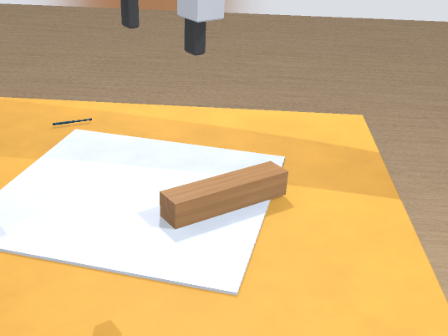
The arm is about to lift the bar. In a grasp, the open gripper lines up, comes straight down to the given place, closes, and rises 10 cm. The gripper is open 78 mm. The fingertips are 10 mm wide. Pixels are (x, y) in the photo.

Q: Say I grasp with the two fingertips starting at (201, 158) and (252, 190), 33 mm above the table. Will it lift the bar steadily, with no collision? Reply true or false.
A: false
